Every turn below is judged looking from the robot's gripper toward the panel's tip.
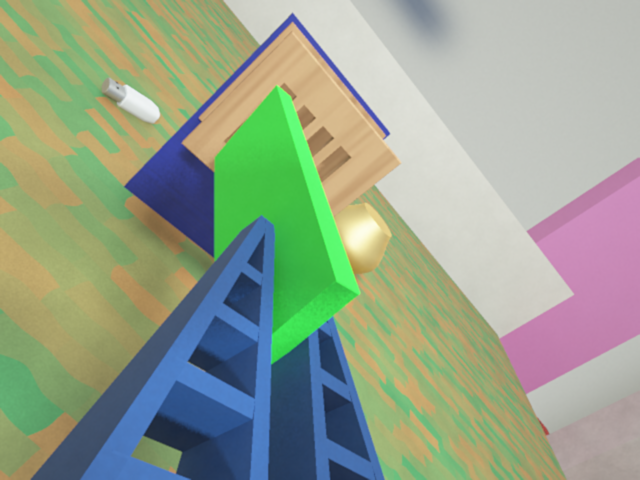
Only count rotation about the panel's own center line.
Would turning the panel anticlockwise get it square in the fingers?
No
